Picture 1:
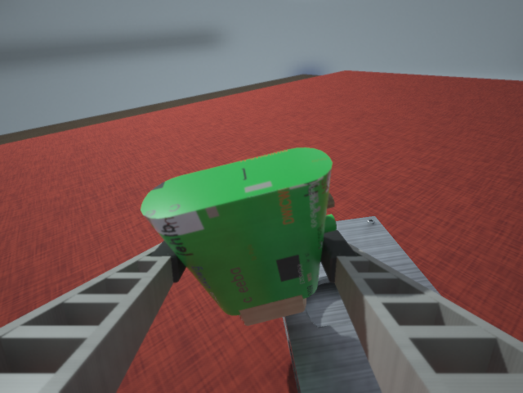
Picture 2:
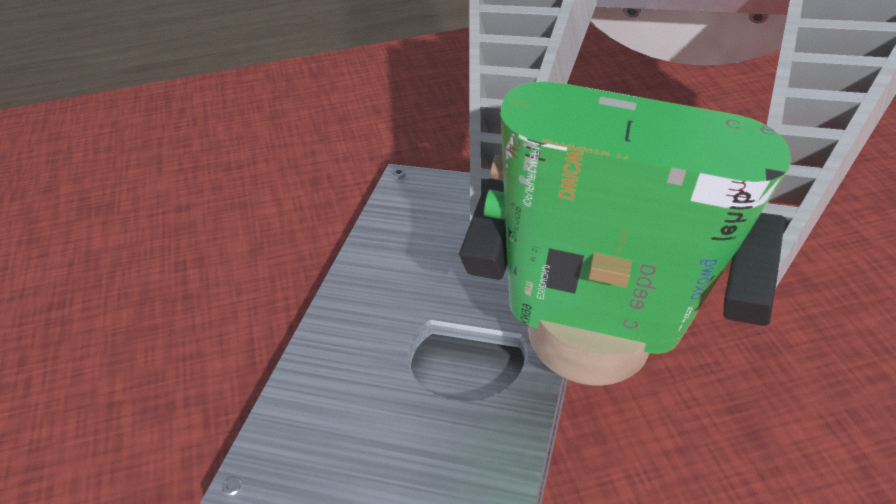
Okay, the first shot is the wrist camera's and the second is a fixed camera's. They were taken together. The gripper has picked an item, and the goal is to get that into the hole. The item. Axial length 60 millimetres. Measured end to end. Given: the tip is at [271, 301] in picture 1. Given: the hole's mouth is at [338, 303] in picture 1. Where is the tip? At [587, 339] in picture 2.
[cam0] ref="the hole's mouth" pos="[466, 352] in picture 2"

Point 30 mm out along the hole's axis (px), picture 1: [345, 257]
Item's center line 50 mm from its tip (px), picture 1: [244, 206]
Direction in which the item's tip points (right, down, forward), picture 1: [0.19, 0.81, 0.55]
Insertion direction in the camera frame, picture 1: [0.07, 0.83, 0.55]
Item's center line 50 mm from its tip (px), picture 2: [631, 171]
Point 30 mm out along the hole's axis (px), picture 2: [460, 264]
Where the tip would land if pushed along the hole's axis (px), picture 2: [585, 369]
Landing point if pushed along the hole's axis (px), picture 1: [273, 315]
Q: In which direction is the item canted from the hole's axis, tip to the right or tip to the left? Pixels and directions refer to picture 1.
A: Right
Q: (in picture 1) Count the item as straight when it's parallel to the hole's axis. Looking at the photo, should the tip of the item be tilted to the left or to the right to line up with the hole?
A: To the left.
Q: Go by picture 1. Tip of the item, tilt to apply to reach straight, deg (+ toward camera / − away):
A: 2°
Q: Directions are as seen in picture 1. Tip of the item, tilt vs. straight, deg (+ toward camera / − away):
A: -2°
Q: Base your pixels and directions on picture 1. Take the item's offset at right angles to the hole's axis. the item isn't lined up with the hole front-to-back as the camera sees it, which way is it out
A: forward, toward the camera
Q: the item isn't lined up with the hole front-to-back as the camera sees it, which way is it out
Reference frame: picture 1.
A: forward, toward the camera
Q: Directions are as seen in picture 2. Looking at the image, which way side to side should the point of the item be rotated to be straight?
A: Right
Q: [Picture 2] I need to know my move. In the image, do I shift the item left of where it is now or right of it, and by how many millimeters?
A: Left of it, 29.5 mm
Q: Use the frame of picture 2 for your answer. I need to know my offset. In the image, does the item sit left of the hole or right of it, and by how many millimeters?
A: Right of it, 29.5 mm
